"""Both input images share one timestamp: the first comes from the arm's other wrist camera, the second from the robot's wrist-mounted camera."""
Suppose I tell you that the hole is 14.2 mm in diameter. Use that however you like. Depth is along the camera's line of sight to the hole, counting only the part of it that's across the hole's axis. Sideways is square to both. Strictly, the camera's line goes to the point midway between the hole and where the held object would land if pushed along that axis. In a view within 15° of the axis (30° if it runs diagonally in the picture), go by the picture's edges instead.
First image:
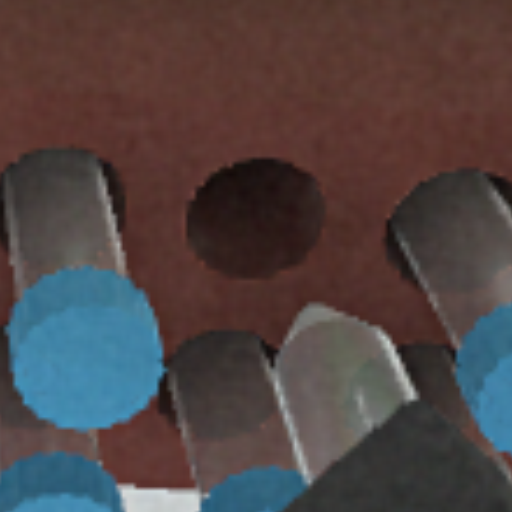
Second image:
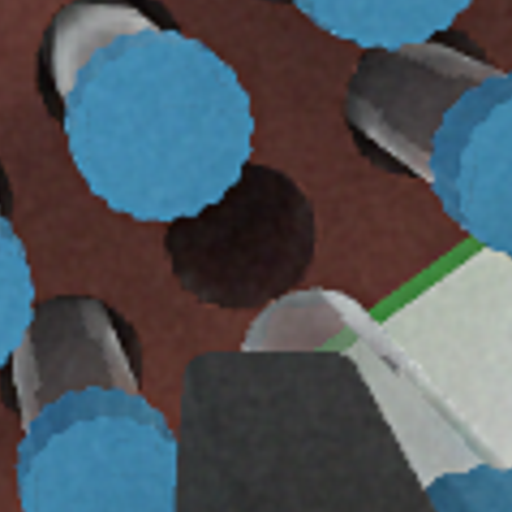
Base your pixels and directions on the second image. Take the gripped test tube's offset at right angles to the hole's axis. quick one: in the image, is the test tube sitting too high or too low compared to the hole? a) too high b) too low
b

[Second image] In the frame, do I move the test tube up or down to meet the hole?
up
